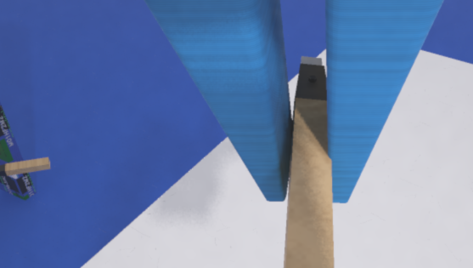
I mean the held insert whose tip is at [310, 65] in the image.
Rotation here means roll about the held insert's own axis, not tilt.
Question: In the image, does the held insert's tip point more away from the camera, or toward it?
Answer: Away
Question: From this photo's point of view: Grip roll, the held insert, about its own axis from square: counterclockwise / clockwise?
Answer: Clockwise
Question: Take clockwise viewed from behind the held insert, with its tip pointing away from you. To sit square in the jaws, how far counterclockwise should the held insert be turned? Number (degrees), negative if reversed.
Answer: 8
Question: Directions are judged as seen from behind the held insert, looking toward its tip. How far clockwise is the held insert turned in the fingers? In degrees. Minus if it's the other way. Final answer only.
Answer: 8
